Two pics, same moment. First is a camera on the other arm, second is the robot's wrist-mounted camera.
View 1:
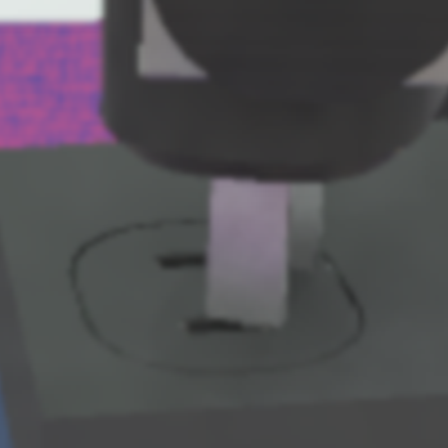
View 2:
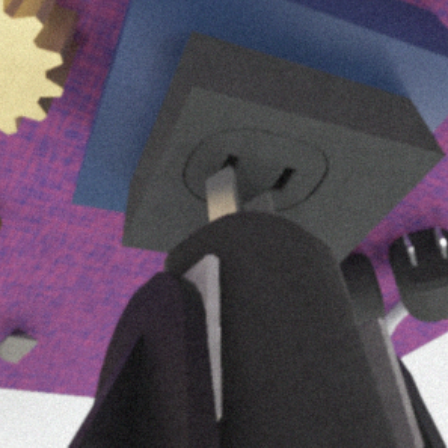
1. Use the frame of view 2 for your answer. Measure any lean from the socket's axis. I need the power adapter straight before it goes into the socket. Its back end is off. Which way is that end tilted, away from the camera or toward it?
Away from the camera.
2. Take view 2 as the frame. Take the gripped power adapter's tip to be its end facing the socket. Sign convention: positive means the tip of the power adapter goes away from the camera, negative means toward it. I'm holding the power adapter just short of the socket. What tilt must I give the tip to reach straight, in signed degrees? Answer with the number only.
2
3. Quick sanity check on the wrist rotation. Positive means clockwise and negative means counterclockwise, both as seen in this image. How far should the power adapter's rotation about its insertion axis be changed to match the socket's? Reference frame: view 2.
-27°
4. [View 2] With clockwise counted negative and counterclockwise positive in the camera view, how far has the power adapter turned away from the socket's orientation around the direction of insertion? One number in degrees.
-27°
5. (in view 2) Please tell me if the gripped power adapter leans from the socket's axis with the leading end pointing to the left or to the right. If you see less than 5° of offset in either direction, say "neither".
neither
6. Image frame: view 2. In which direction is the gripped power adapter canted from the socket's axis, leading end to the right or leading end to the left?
left
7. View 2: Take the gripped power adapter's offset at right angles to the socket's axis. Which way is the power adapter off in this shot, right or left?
It's off to the left.
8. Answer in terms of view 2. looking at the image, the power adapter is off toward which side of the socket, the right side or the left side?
the left side
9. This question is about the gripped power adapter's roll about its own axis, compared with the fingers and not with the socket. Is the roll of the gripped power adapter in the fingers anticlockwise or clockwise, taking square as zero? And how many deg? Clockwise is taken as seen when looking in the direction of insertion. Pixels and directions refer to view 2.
clockwise, 13°
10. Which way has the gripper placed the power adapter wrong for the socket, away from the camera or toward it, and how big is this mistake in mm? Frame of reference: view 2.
Away from the camera, 2.5 mm.
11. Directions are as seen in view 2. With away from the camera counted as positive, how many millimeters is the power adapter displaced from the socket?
2.5 mm
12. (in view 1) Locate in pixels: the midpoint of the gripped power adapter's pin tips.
[262, 293]
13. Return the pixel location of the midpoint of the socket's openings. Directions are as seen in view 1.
[211, 290]
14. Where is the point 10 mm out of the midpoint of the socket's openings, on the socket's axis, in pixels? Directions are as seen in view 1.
[217, 188]
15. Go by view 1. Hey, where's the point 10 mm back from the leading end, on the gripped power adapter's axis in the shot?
[269, 187]
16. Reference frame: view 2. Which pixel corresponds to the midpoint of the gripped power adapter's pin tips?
[238, 186]
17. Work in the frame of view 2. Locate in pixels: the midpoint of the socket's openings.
[256, 174]
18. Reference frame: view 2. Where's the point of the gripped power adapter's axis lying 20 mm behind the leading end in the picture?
[254, 276]
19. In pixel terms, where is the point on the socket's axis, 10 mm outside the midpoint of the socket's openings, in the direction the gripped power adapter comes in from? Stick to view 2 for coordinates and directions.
[262, 214]
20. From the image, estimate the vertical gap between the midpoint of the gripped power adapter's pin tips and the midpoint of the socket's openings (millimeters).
0.6 mm
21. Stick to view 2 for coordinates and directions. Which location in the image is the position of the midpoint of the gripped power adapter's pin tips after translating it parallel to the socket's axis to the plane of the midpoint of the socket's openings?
[238, 184]
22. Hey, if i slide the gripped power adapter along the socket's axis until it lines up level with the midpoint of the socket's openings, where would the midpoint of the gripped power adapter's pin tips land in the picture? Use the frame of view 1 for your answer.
[262, 298]
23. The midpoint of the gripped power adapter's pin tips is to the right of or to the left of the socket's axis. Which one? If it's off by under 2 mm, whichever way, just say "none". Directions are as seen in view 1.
right
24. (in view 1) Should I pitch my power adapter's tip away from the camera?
Yes.
